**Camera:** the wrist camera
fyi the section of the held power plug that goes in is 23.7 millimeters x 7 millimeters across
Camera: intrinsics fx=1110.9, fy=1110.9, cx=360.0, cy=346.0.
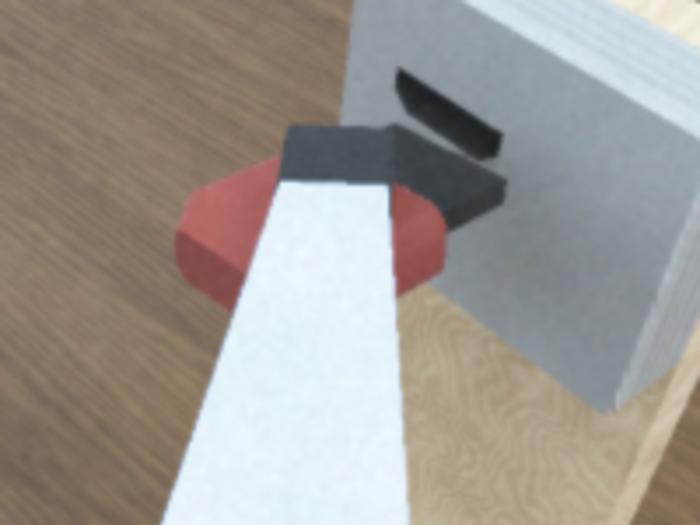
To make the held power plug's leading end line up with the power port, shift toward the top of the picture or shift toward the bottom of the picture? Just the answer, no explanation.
Up
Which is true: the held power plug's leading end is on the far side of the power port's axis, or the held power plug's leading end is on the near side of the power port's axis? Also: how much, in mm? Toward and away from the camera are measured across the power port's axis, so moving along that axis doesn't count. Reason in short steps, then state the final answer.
Tip at (448, 169), power port at (445, 118)
Gap along the axis ≈ 9.6 mm
Pushed straight in, it lands at (489, 149)
Its miss has a component of 27.3 px to the near side
Scale that way ≈ 4.2 px/mm
Offset = 27.3 / 4.2 = 6.5 mm
So: 6.5 mm to the near side
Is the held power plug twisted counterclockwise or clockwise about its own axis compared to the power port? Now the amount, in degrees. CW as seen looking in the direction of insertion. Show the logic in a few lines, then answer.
Across its tip, its midline runs from (446, 188) to (450, 149)
Matched to the power port, that would run from (444, 187) to (452, 150)
So it's rolled about 8° counterclockwise
So: 8° counterclockwise
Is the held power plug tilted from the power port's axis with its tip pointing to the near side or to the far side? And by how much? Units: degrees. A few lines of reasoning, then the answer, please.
Tip at (448, 169)
30 mm back along its center line: (304, 240)
If it were straight, that would be at (304, 240)
The difference has a component of 0.0 px to the far side
At about 3.83 px/mm, that's 0.0 / 3.83 = 0.0 mm
Its rear end leans asin(0.0 / 30) = 0° that way
So: 0°
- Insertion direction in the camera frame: [0.73, -0.42, 0.54]
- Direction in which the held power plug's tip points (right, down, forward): [0.73, -0.42, 0.54]
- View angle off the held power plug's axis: 49°
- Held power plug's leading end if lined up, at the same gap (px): (404, 136)
